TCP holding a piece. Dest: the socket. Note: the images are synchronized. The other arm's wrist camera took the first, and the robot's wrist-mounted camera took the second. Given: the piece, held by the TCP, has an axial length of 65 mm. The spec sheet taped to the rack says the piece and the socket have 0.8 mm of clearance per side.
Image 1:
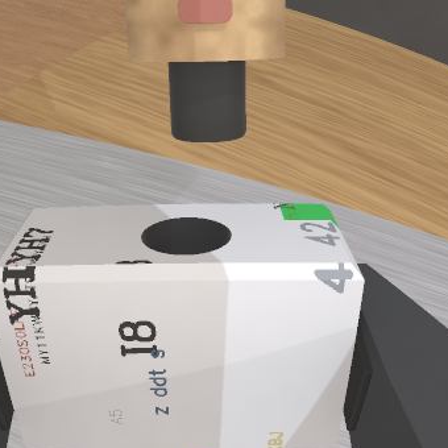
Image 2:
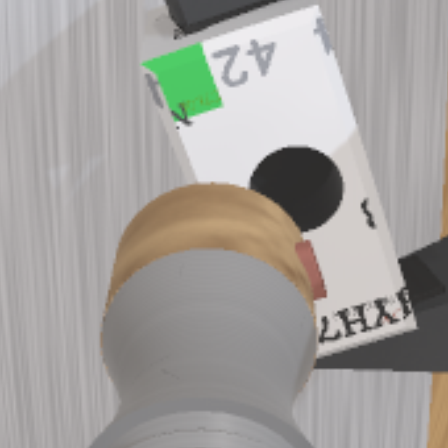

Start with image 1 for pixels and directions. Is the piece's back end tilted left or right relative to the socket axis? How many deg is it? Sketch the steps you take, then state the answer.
Leading end at (208, 134)
10 mm back along its center line: (206, 66)
If it were straight, that would be at (207, 66)
The difference has a component of 0.9 px left
At about 7.21 px/mm, that's 0.9 / 7.21 = 0.1 mm
Its back end leans asin(0.1 / 10) = 1° that way, so its leading end points right
Final answer: Left, 1 degree

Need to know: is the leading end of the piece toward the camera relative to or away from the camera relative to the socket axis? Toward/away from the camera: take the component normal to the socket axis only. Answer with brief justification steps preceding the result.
Image 1: leading end at (208, 134), socket at (186, 234)
Image 2: leading end at (214, 227), socket at (296, 190)
Let g be the gap along the axis, d the offset away from image 1's camera, and s the offset to the right in image 1
s ≈ 3.4 mm
In image 1 it looks 14.4 mm out along the axis: 0.91 g + 0.42 d - 0.01 s = 14.4
In image 2 it looks -10.5 mm across the axis (right is positive): -0.99 d - 0.12 s = -10.5
Solving: g = 11.2 mm, d = 10.2 mm
Final answer: Away

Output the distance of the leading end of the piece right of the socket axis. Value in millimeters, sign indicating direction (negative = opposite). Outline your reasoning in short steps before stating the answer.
Leading end at (208, 134), socket at (186, 234)
Gap along the axis ≈ 11.3 mm
Pushed straight in, it lands at (209, 206)
Its miss has a component of 23.6 px right
Scale that way ≈ 6.98 px/mm
Offset = 23.6 / 6.98 = 3.4 mm
Final answer: 3.4

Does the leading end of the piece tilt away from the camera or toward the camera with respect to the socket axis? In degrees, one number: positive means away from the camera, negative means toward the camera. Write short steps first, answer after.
Leading end at (208, 134)
10 mm back along its center line: (206, 66)
If it were straight, that would be at (207, 66)
The difference has a component of 0.4 px away from the camera
At about 0.96 px/mm, that's 0.4 / 0.96 = 0.4 mm
Its back end leans asin(0.4 / 10) = 2° that way, so its leading end points toward the camera
Final answer: -2
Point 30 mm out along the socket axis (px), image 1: (180, 8)
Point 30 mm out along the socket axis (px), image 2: (319, 294)
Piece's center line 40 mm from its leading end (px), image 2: (205, 415)
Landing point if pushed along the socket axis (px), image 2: (212, 192)
